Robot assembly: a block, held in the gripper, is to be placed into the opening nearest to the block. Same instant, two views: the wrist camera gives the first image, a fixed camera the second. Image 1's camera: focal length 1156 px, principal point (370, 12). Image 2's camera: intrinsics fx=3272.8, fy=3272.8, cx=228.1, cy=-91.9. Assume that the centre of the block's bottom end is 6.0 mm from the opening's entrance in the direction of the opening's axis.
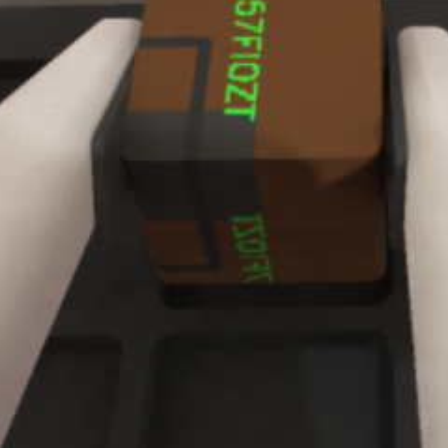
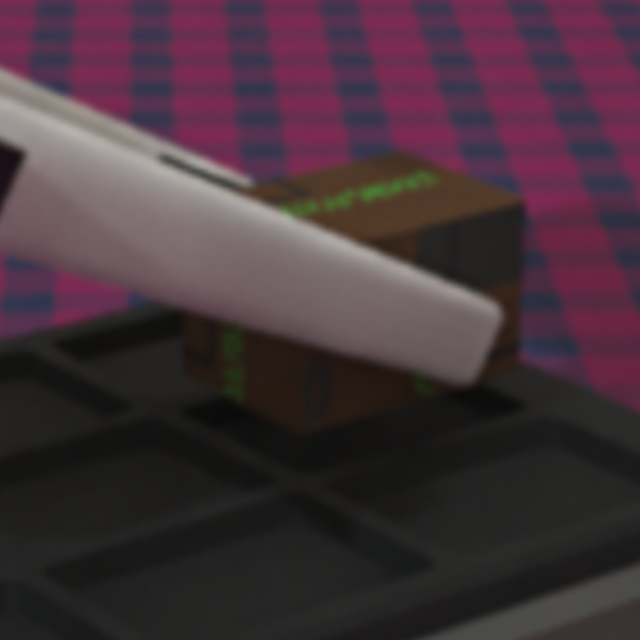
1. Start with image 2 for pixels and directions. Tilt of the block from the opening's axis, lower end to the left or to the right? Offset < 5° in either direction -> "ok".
ok

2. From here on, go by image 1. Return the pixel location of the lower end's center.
(279, 147)

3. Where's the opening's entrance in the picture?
(283, 168)

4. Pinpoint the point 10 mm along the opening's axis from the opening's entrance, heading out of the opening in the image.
(276, 124)

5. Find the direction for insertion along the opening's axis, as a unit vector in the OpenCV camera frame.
[0.04, 0.68, 0.73]

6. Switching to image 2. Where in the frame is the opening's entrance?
(354, 408)

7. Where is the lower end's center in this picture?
(352, 370)

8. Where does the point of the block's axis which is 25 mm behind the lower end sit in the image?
(355, 204)

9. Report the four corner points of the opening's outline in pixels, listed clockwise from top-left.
(173, 409), (401, 346), (535, 406), (302, 476)

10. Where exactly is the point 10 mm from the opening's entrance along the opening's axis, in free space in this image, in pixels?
(355, 342)

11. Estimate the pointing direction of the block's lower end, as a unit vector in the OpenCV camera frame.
[-0.01, 0.97, 0.23]

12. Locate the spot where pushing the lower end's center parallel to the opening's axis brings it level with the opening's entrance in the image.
(351, 409)

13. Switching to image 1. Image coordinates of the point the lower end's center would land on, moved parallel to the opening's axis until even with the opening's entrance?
(283, 172)
